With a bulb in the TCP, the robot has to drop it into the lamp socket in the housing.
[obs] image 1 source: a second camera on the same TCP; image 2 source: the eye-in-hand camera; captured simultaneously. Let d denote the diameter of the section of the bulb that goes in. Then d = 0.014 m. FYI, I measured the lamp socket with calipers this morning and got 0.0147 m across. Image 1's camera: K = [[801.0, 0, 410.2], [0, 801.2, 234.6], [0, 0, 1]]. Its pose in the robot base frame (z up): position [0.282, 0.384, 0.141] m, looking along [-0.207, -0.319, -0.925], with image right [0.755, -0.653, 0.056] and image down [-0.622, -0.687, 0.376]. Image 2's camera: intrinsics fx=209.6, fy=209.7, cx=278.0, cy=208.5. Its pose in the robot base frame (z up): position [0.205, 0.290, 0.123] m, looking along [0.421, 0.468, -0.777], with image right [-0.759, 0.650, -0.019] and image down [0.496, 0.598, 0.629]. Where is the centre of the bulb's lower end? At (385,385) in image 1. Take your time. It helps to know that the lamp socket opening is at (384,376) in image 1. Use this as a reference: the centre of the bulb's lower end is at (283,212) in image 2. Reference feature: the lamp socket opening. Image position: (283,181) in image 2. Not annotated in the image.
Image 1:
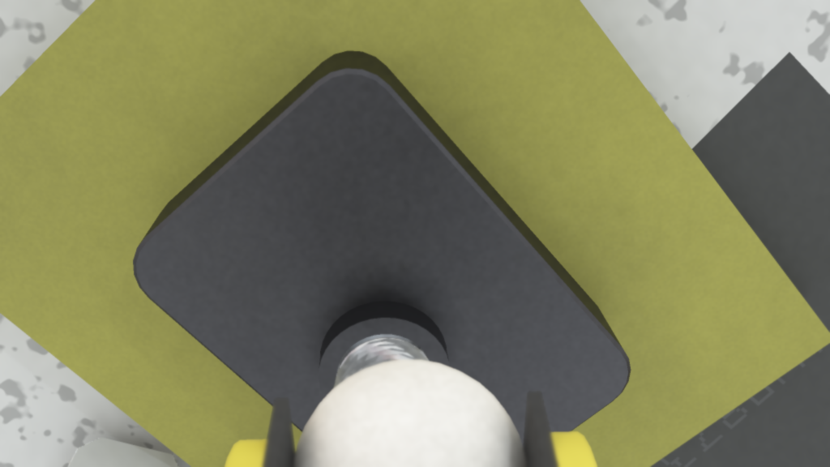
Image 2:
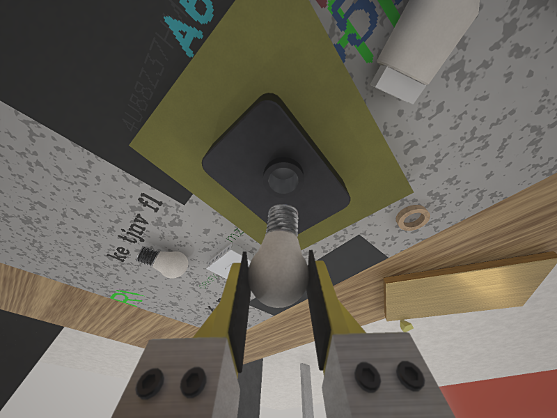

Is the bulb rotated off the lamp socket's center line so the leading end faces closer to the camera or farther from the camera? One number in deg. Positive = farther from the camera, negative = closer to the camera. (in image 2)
-14
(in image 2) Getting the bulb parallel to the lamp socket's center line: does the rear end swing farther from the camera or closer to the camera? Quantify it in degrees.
Closer, 14°
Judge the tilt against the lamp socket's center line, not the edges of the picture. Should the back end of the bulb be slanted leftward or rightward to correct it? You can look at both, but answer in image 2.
It should be slanted rightward.
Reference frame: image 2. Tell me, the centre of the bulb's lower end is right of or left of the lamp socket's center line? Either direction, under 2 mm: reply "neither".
neither
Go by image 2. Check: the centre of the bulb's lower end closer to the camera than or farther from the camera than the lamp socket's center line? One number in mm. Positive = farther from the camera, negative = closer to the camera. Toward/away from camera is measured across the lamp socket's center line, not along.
7.7
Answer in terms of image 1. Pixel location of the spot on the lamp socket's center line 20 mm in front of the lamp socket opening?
(388,458)
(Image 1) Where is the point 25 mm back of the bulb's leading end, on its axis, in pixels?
(405,462)
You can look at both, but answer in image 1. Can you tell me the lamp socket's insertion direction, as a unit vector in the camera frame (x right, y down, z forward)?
[-0.06, -0.38, 0.92]
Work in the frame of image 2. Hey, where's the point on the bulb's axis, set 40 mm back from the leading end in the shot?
(275,305)
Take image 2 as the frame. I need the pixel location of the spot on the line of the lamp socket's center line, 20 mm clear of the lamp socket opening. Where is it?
(283,206)
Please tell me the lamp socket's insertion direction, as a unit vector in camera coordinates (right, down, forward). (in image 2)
[0.02, -0.63, 0.78]
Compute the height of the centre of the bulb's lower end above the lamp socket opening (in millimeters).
14.6 mm
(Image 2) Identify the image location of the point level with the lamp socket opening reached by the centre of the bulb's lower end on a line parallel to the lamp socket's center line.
(283,194)
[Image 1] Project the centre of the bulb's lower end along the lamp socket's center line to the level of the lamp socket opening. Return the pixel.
(382,332)
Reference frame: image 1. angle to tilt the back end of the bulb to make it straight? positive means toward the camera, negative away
-14°
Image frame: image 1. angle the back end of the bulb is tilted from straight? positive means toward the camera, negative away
+14°
